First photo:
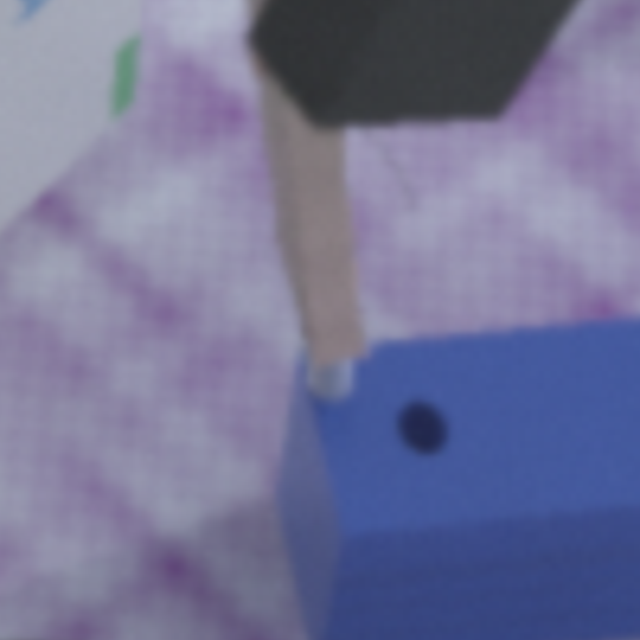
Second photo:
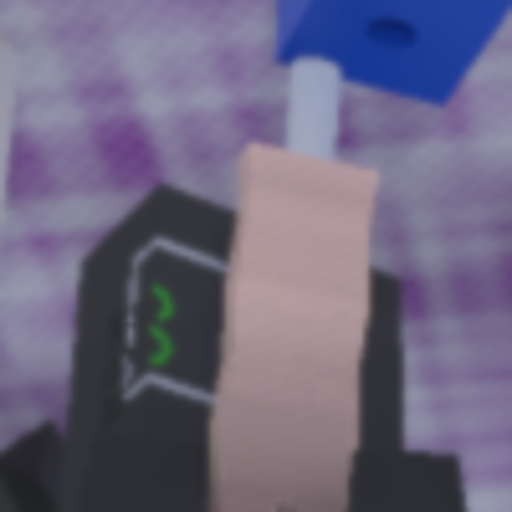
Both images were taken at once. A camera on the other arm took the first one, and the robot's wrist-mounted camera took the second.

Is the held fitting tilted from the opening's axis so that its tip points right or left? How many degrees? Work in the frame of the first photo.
Right, 10°

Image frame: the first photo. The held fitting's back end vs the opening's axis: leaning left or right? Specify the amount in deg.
Left, 10°

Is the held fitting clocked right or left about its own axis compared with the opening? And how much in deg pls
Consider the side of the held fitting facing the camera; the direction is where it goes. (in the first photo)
Can't tell exactly from this view: somewhere between 10° left and 18° right. I'd look again from closer, or from another side.

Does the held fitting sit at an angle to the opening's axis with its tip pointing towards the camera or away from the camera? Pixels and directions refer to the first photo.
Away

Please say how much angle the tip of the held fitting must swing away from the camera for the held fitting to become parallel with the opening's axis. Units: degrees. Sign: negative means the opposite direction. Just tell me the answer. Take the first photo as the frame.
-3

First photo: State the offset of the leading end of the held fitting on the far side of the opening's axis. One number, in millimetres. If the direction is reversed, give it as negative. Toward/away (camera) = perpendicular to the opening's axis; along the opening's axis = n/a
2.1

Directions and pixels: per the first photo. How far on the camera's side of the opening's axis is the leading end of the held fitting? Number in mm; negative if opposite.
-2.1

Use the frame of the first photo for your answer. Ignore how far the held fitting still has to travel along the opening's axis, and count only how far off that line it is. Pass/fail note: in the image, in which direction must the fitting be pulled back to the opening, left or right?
Right

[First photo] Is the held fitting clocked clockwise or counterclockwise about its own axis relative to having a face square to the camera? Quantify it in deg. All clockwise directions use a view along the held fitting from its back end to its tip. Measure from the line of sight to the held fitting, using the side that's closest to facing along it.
Can't tell exactly from this view: probably between 4° counterclockwise and 34° counterclockwise. A closer look or another angle would help.
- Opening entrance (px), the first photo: (422, 427)
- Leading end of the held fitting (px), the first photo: (330, 377)
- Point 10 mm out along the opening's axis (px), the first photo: (442, 337)
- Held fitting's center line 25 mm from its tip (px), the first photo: (303, 143)
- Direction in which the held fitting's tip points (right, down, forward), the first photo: [0.15, 0.55, 0.82]
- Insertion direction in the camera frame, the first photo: [-0.02, 0.57, 0.82]
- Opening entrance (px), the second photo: (391, 33)
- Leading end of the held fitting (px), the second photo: (317, 68)
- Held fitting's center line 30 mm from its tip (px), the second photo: (287, 399)
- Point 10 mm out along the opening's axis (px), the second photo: (393, 128)
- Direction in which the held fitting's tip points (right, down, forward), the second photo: [0.07, -0.92, 0.40]
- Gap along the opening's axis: 0.8 mm
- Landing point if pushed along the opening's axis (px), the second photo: (317, 61)
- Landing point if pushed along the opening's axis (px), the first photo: (328, 384)
